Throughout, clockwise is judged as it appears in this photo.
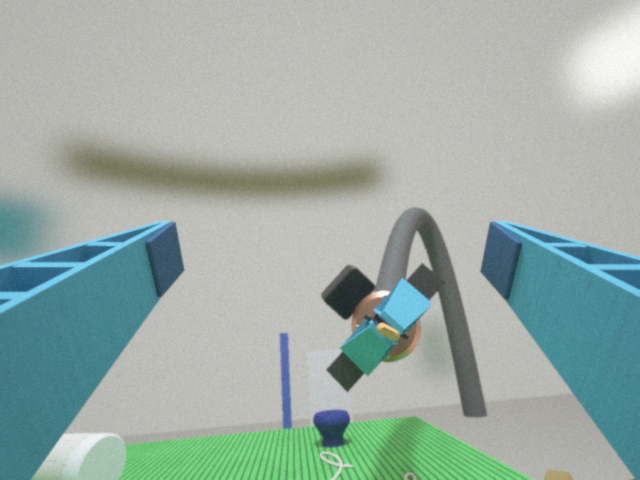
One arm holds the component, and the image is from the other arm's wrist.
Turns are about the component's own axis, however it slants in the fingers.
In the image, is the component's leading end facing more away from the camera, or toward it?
toward
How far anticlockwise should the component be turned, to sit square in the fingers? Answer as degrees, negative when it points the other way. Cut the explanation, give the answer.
-17
